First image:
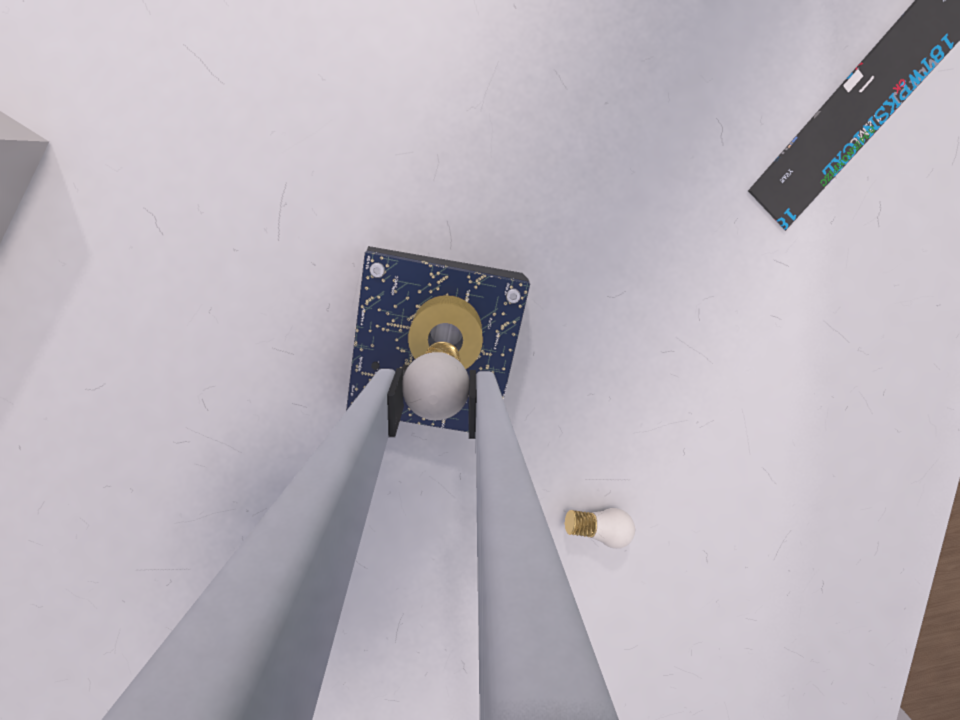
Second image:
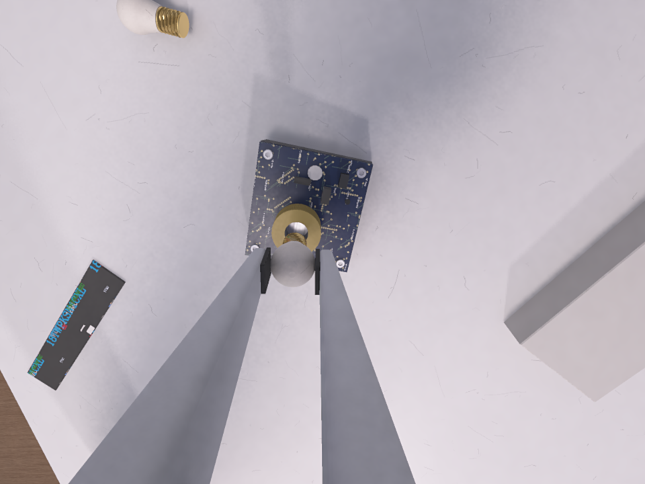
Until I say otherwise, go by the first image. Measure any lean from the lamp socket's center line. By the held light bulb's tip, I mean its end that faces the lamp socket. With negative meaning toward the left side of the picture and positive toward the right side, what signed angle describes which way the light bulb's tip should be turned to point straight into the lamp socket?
-2°
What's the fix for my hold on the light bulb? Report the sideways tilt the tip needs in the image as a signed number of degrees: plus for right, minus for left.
-2°
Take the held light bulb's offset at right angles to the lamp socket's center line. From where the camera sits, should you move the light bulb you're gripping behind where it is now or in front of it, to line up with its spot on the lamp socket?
In front
